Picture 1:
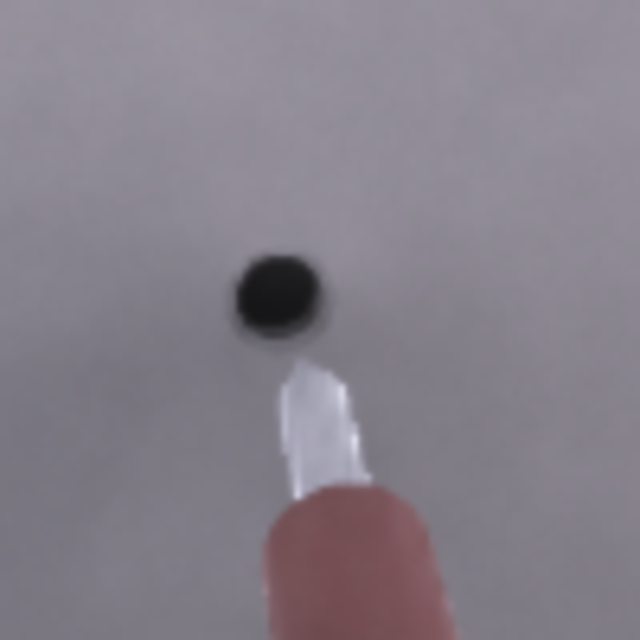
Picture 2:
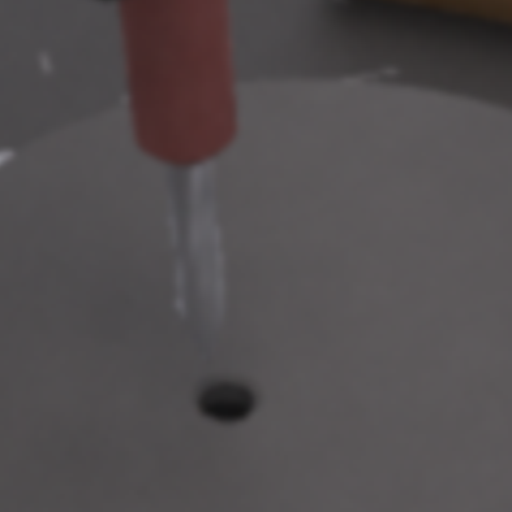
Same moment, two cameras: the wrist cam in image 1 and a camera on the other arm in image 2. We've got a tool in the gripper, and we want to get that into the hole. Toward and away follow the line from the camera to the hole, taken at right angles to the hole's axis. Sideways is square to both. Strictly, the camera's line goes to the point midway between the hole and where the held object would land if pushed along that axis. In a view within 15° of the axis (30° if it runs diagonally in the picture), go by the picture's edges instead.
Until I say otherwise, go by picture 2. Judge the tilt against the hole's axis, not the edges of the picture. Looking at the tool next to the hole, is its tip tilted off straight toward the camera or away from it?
Its tip is tilted off toward the camera.
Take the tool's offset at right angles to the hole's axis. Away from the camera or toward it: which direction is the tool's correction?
Away from the camera.
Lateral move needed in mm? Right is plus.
2 mm
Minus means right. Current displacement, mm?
2 mm
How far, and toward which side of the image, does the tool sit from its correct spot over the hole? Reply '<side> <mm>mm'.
left 2mm
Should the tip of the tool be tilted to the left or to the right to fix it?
The tip should be tilted to the left.
